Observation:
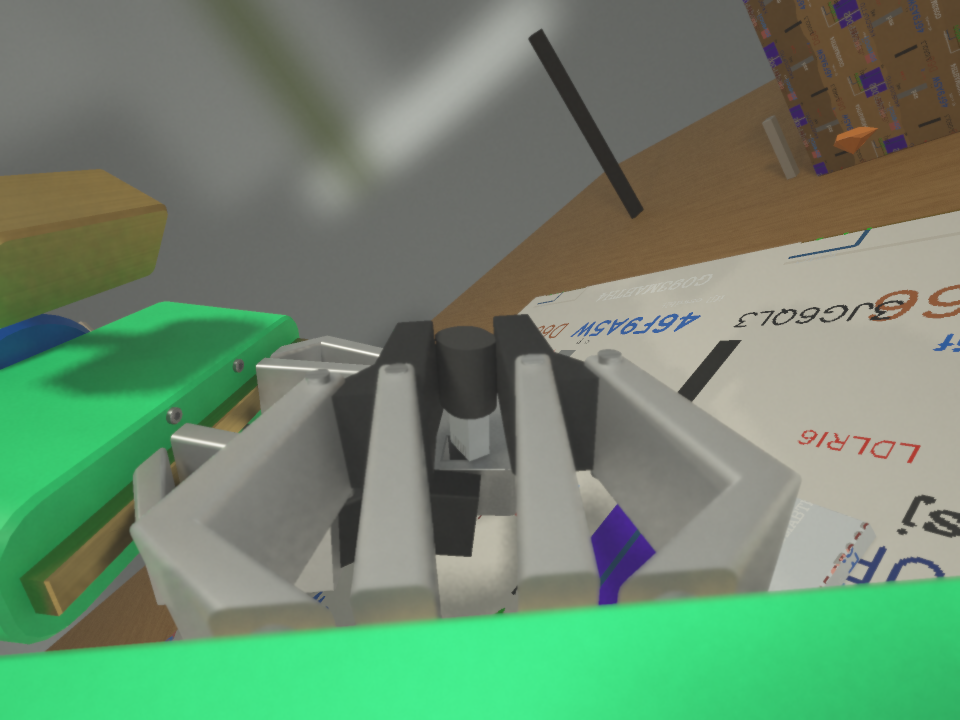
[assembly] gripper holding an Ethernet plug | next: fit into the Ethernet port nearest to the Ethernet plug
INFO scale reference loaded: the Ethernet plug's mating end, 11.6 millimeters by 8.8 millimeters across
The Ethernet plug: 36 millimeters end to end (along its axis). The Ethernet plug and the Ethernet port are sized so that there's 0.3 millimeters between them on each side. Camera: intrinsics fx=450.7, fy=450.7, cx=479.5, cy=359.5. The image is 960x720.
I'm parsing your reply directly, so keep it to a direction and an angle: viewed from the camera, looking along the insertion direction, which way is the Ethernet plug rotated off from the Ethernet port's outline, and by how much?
counterclockwise 34°

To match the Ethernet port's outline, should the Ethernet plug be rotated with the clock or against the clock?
with

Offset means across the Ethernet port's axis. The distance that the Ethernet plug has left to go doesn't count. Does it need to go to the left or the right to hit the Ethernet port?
left

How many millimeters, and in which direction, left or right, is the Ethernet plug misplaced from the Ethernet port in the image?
3.7 mm, right

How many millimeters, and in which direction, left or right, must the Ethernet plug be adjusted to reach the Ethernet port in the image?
3.7 mm, left

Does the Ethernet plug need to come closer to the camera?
No.
